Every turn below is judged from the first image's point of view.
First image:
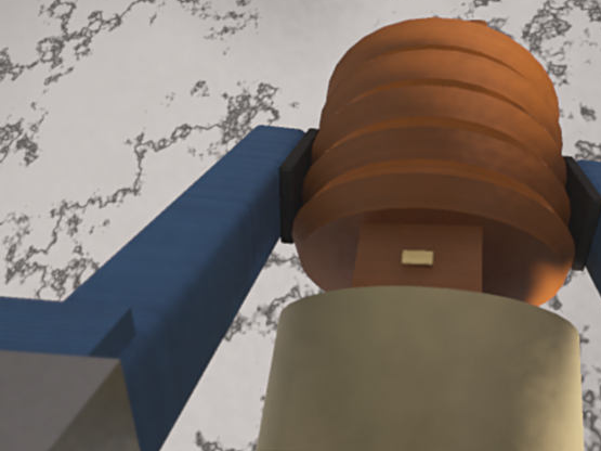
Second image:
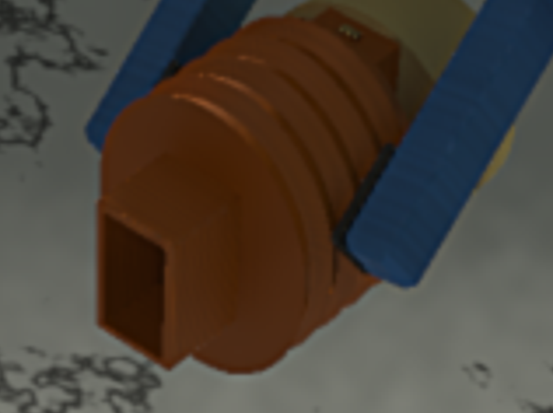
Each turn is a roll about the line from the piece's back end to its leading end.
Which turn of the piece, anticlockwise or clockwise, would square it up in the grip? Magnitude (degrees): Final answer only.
clockwise, 9°
